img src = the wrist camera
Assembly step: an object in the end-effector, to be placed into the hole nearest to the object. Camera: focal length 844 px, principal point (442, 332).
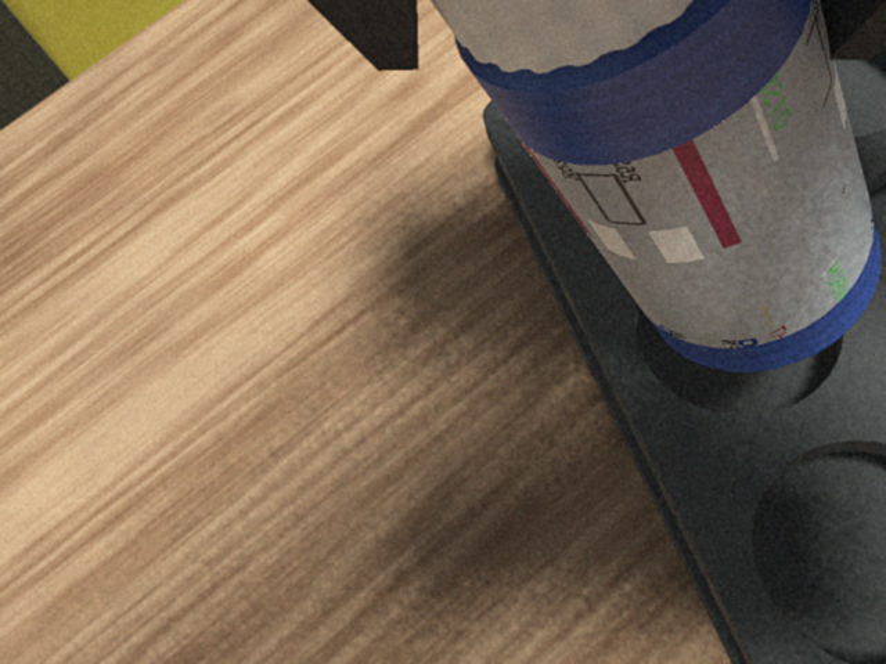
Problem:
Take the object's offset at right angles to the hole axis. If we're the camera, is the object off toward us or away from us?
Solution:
toward us
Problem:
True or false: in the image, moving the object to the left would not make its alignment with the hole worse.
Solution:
True
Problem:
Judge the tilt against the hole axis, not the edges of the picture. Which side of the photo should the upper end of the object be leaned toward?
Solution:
The right.
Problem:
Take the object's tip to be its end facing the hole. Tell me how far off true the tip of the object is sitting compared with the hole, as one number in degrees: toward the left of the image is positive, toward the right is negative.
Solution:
-19°
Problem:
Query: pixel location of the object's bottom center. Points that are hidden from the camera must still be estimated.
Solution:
(757, 275)
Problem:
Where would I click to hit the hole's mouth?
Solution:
(736, 322)
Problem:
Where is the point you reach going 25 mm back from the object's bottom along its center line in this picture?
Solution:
(720, 196)
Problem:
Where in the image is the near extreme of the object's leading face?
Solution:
(738, 365)
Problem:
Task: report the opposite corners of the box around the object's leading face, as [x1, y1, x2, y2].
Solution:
[659, 191, 868, 366]
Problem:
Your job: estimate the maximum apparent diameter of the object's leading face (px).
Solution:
214
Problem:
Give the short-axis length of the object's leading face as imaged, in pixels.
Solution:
168
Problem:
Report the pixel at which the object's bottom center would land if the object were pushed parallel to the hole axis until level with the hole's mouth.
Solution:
(740, 348)
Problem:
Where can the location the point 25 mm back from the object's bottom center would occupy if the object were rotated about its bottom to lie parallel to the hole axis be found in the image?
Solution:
(777, 194)
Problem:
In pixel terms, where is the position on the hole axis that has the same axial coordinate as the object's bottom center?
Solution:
(753, 246)
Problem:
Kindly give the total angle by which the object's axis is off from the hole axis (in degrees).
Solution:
19
